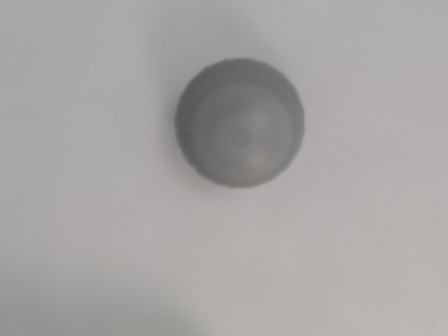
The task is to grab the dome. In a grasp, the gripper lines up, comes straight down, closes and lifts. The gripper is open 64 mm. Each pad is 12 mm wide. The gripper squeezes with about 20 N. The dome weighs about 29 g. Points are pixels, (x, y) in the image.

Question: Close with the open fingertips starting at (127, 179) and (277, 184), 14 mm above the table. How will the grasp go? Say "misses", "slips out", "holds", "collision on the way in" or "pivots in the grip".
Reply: collision on the way in
